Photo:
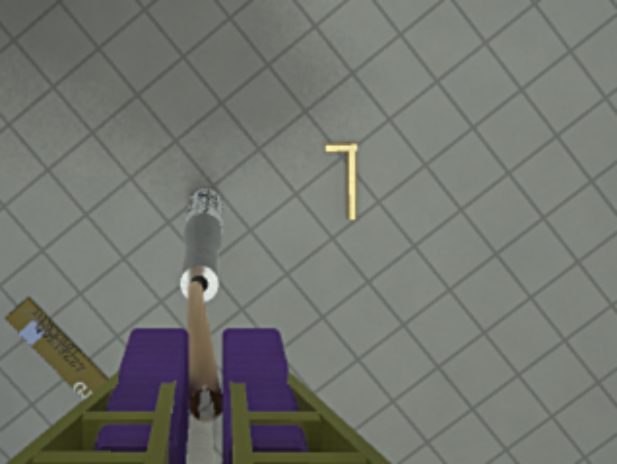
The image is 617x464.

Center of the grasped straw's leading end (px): (194, 289)
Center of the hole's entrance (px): (199, 284)
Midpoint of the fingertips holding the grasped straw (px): (205, 376)
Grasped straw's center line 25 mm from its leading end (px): (195, 302)
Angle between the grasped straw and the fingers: 10°
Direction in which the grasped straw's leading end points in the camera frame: [-0.03, 0.05, 1.00]
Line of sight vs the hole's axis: 18°
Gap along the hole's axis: 6.6 mm
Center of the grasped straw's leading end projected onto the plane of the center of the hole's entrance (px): (195, 282)
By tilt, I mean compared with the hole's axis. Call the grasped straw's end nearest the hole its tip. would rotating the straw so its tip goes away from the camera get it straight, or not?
no
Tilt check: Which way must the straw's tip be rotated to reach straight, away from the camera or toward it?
The tip must be rotated 11° toward the camera.
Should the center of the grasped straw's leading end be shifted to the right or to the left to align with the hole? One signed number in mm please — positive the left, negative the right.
-1.2
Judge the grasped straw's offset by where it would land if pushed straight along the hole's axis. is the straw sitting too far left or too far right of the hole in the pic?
too far left
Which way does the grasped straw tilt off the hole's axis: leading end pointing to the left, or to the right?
Left
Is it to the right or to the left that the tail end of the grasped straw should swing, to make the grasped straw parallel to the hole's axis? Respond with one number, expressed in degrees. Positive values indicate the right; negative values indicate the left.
-2
